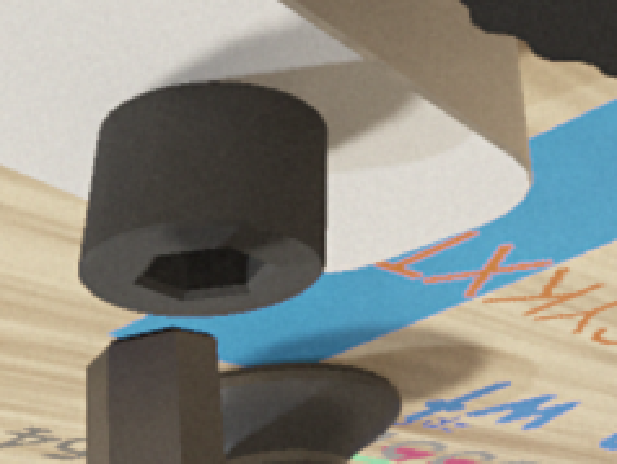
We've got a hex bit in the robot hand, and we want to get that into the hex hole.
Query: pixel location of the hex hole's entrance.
[205, 275]

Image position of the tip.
[152, 344]

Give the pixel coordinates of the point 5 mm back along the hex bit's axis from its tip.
[154, 412]

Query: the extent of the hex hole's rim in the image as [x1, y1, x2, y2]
[143, 251, 265, 297]

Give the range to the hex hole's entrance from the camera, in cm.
11.0 cm

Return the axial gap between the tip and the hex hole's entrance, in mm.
6.6 mm

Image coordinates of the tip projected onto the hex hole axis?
[198, 356]

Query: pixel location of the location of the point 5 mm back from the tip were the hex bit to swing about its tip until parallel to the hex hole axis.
[145, 412]

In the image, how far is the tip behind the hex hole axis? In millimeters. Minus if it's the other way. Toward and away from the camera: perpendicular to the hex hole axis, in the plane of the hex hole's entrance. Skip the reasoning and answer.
-3.0

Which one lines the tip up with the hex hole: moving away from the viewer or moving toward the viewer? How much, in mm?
Away, 3.0 mm

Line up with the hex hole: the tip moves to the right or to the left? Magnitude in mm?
Right, 3.6 mm

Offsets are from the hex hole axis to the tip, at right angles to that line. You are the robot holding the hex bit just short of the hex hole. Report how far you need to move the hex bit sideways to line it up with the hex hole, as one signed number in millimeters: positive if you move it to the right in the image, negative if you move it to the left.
+3.6 mm

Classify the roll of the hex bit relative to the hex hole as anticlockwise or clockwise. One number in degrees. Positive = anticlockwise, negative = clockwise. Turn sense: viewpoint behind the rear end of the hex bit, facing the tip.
-3.1

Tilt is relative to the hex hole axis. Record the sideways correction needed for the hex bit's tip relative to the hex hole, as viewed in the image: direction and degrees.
Right, 7.6°

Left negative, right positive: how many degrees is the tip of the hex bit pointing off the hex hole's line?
-7.6°
